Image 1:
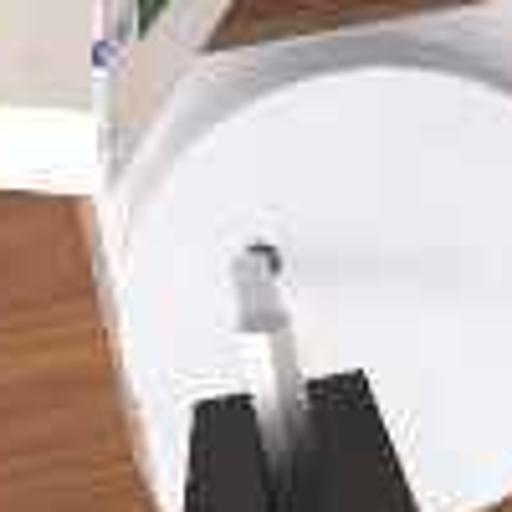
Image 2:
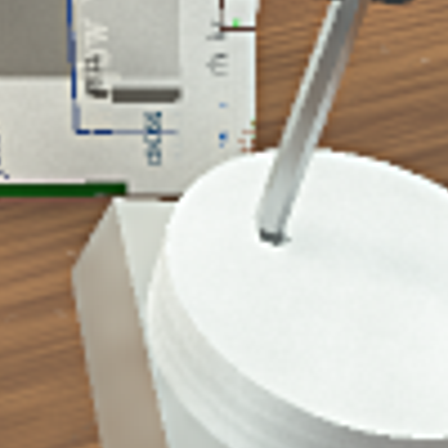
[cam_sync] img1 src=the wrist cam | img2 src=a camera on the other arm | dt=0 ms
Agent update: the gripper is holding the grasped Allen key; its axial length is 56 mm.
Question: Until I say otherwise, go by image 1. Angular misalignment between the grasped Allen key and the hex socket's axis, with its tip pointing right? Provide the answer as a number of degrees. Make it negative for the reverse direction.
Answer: -1

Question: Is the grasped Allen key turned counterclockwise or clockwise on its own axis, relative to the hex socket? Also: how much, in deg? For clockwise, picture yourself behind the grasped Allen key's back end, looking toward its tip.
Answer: Unclear from this view: probably between 15° clockwise and 16° counterclockwise. I'd look again from closer, or from another side.

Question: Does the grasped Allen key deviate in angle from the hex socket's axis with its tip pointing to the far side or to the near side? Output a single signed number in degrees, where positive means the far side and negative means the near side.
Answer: +1
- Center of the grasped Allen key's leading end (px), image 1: (250, 267)
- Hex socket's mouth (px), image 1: (259, 262)
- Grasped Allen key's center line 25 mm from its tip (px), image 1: (272, 368)
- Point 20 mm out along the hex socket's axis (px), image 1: (273, 341)
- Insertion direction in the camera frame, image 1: [-0.07, -0.32, 0.94]
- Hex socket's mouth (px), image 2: (272, 234)
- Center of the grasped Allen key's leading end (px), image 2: (268, 224)
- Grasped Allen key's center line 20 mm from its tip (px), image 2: (307, 117)
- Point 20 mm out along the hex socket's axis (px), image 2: (310, 129)
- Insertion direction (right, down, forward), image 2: [-0.25, 0.81, 0.53]
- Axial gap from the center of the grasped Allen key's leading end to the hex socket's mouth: 0.16 cm
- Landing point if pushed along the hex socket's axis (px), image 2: (265, 232)
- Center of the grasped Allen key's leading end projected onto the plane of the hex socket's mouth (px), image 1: (249, 261)
